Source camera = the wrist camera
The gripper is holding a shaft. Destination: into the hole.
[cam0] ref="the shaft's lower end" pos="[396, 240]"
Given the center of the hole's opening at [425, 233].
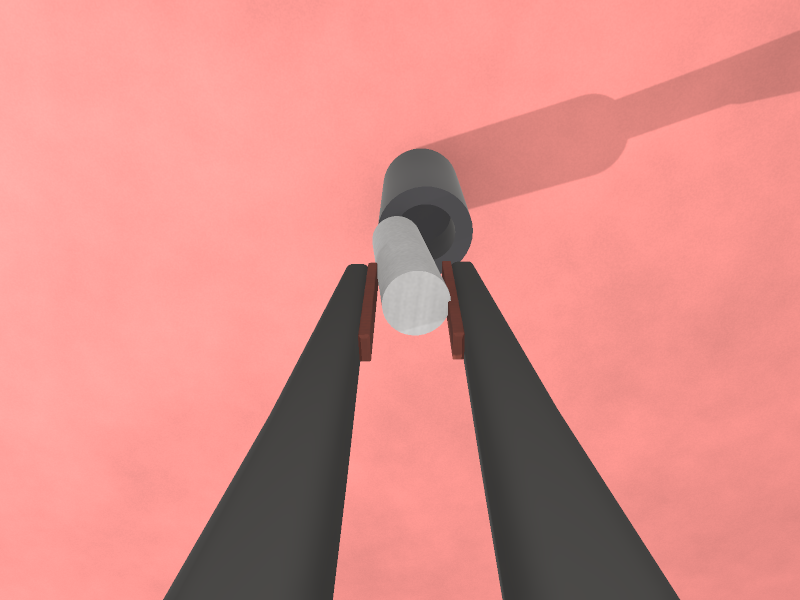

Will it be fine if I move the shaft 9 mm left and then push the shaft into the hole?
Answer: Not yet. That move goes the wrong way. Tilt the shaft's tail end 6° left and 6° away from the camera, pivoting on its leading end. Move the shaft 9 mm right. Then push it straight in.
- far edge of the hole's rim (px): [425, 261]
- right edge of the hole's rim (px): [455, 232]
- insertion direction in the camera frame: [0.01, -0.46, 0.89]
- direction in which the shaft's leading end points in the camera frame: [-0.09, -0.36, 0.93]
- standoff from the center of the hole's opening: 3 mm
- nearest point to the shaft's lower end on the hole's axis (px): [425, 236]
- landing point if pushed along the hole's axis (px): [396, 237]
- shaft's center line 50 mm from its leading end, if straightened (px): [393, 324]
